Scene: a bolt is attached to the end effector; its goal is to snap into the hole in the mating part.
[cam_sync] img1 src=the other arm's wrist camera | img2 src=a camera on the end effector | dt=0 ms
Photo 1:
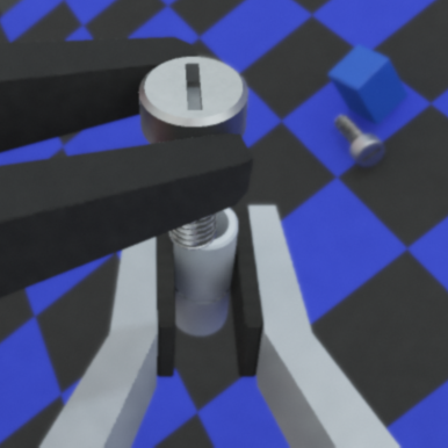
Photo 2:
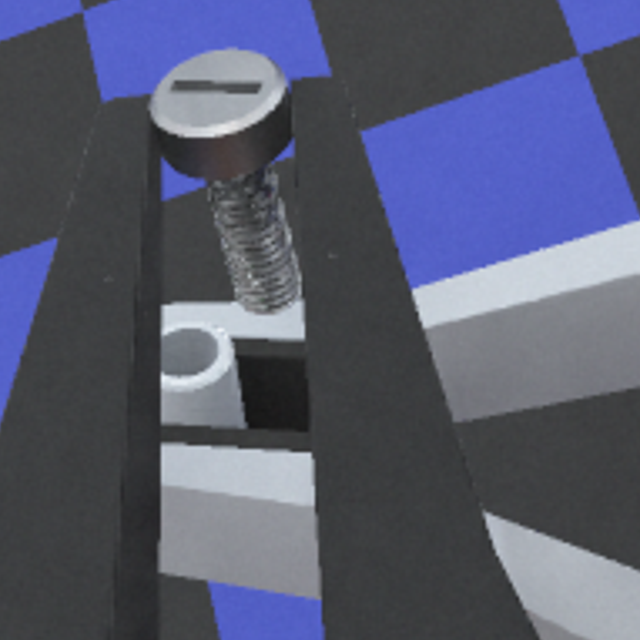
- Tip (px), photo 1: [192, 232]
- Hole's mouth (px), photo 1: [206, 221]
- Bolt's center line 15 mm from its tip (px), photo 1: [193, 141]
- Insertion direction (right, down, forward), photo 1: [0.00, 0.70, 0.71]
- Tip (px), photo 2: [270, 293]
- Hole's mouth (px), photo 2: [185, 352]
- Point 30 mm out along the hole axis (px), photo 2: [139, 94]
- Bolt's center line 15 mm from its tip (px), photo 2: [235, 161]
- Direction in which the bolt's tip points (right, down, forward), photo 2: [0.21, 0.84, 0.50]
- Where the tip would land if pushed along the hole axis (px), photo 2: [284, 388]
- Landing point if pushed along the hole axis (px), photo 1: [189, 284]
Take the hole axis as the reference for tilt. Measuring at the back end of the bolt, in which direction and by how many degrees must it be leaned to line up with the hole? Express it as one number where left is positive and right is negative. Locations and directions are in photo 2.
-5°
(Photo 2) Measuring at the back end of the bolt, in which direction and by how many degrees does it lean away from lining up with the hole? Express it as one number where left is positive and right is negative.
+5°
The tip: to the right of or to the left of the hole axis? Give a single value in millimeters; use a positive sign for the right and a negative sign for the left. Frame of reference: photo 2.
8
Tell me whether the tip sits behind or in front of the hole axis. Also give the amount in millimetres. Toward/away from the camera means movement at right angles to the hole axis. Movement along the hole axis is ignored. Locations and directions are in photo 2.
7 mm in front
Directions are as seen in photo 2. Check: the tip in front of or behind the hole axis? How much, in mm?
7 mm in front
